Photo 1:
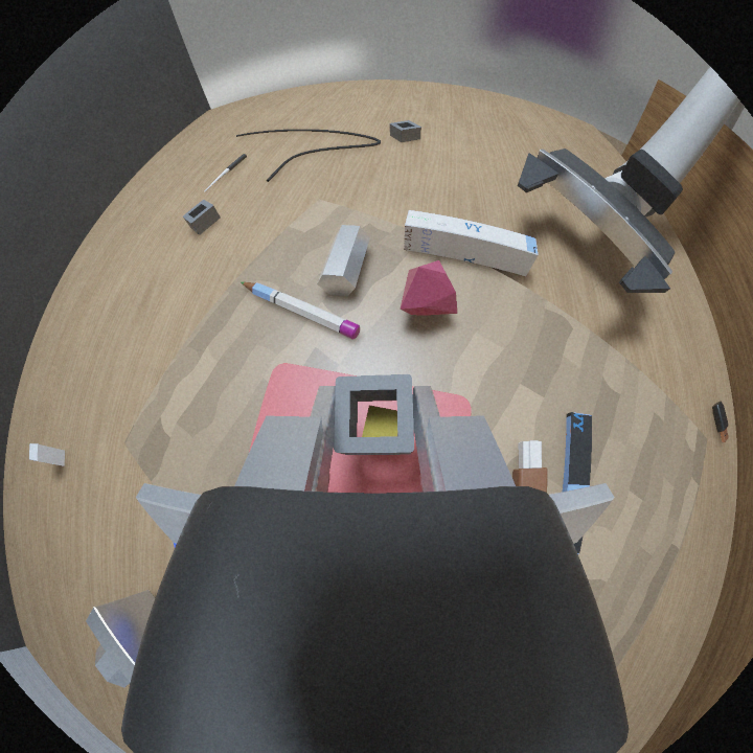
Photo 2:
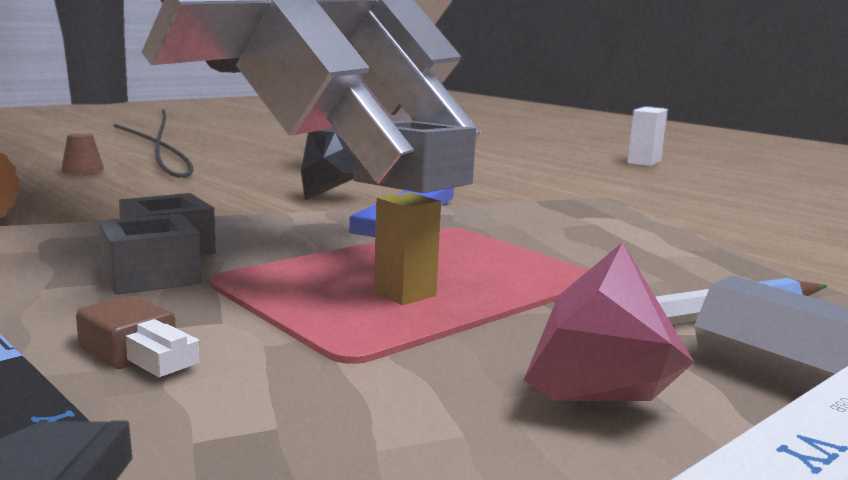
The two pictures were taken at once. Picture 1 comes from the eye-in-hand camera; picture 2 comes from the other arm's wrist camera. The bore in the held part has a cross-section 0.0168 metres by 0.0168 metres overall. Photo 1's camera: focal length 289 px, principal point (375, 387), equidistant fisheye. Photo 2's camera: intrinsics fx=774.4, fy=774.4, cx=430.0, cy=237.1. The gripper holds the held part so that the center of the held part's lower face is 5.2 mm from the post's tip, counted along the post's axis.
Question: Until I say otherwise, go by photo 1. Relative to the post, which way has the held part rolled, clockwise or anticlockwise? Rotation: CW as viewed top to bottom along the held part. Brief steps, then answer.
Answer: Across its bottom, its midline runs from (344, 421) to (411, 420)
Matched to the post, that would run from (345, 414) to (411, 427)
So it's rolled about 12° anticlockwise
=> Anticlockwise
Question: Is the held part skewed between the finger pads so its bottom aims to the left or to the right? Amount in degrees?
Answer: Right, 5 degrees
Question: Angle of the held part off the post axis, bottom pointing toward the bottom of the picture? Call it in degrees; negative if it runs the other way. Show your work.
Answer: Bottom at (377, 421)
10 mm back along its center line: (375, 416)
If it were straight, that would be at (376, 416)
The difference has a component of 0.6 px toward the bottom of the picture
At about 2.59 px/mm, that's 0.6 / 2.59 = 0.2 mm
Its top leans asin(0.2 / 10) = 1° that way, so its bottom points toward the top of the picture
=> -1
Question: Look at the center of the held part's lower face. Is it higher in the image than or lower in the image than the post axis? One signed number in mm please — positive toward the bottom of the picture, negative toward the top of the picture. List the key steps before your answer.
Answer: Bottom at (377, 421), post at (382, 424)
Gap along the axis ≈ 5.2 mm
Pushed straight on, it lands at (378, 423)
Its miss has a component of 1.1 px toward the top of the picture
Scale that way ≈ 2.29 px/mm
Offset = 1.1 / 2.29 = 0.5 mm
=> -0.5
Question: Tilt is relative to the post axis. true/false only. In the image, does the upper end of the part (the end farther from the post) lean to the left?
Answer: true
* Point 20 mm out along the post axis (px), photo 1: (380, 414)
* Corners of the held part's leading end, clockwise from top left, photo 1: (344, 389), (410, 387), (412, 454), (343, 455)
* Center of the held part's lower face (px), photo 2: (413, 182)
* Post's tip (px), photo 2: (408, 199)
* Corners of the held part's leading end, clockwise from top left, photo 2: (351, 180), (405, 172), (474, 184), (423, 193)
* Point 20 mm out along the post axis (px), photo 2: (411, 136)
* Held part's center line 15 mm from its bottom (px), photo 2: (415, 135)
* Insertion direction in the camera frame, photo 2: [-0.05, 0.96, 0.28]
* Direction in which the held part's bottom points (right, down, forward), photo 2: [-0.05, 0.97, 0.23]
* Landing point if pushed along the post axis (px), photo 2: (413, 198)
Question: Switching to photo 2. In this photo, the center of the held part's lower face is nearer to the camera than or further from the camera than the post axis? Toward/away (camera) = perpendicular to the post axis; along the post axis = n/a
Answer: Further
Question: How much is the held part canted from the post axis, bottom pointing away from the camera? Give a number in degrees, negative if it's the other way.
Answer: -3
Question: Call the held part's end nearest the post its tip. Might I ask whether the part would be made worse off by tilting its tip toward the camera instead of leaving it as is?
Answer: Yes
